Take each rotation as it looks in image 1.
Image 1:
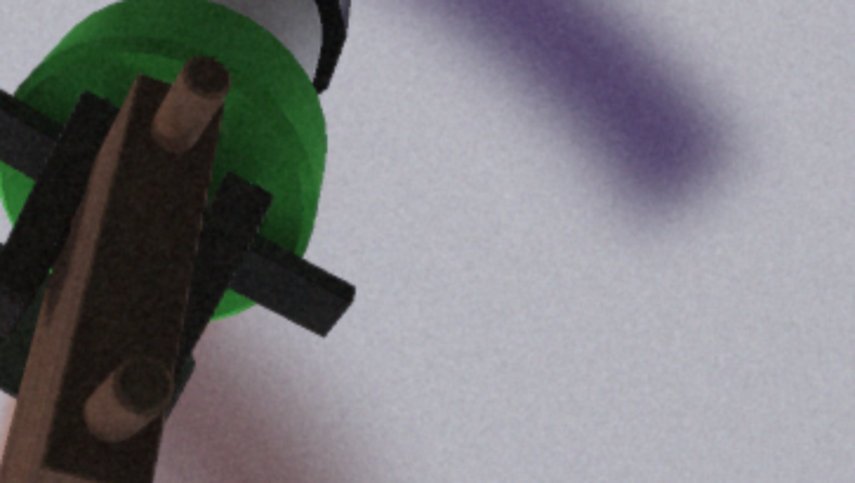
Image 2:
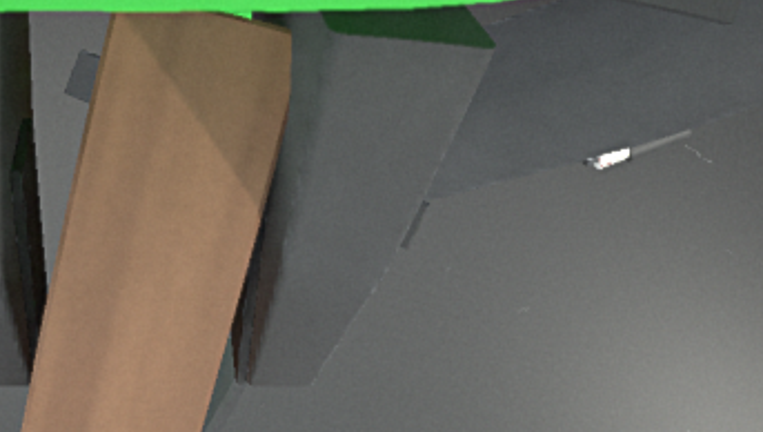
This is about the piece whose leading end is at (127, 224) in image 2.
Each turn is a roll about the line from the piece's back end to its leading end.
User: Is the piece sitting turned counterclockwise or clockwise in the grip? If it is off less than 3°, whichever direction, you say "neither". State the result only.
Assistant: counterclockwise

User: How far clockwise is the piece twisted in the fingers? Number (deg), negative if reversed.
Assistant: -13
